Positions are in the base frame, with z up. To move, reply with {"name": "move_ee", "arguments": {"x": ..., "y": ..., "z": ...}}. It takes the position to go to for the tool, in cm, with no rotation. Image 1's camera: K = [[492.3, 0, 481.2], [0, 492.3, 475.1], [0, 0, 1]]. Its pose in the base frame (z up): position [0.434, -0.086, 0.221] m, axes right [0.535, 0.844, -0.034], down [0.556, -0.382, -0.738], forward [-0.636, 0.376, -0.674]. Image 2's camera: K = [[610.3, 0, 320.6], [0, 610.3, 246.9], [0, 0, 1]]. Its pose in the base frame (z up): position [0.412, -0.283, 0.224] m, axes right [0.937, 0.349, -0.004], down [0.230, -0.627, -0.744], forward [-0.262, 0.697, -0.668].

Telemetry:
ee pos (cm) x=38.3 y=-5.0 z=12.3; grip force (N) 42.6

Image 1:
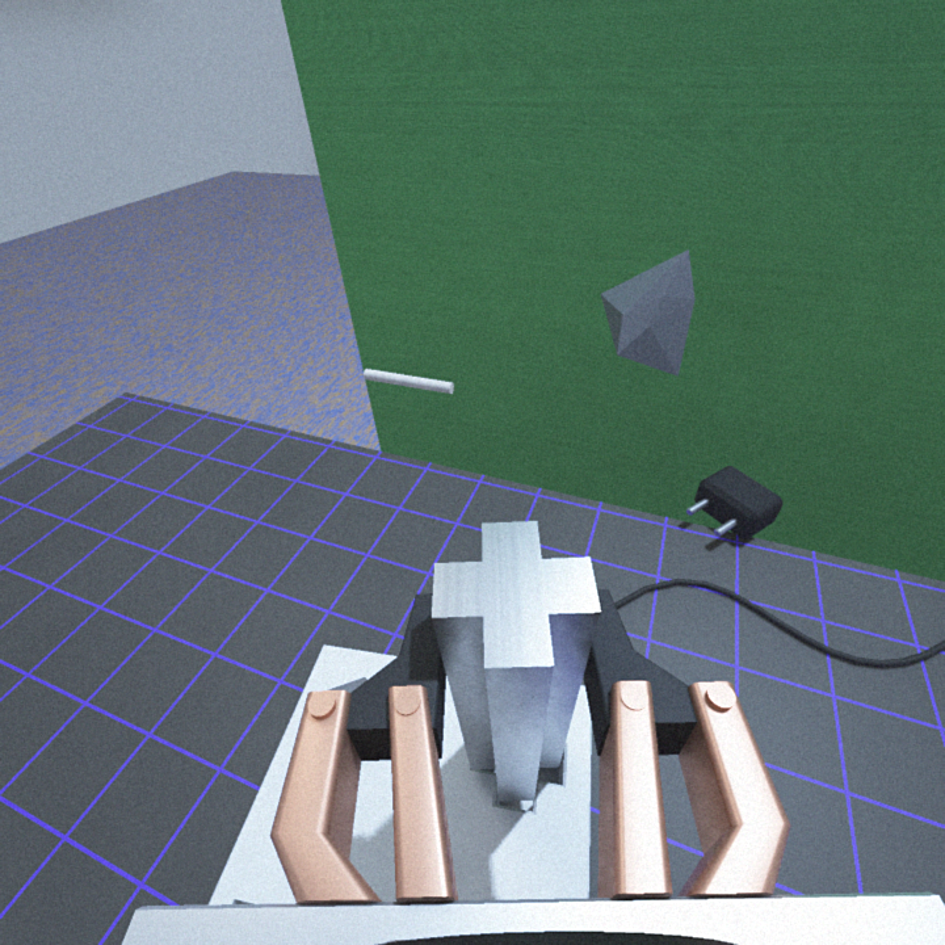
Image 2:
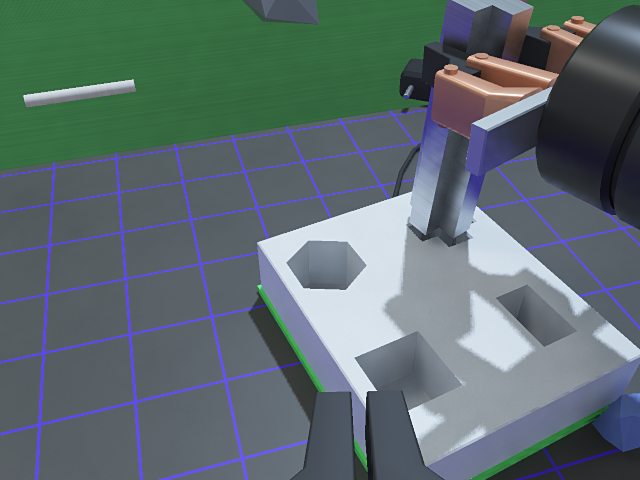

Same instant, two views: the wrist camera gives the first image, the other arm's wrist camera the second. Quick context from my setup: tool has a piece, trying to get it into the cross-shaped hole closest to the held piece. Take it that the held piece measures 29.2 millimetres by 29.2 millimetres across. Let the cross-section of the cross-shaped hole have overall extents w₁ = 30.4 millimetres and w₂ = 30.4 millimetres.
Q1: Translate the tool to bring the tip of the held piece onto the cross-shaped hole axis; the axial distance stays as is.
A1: {"name": "move_ee", "arguments": {"x": 38.4, "y": -4.8, "z": 12.3}}
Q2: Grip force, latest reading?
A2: 42.6 N
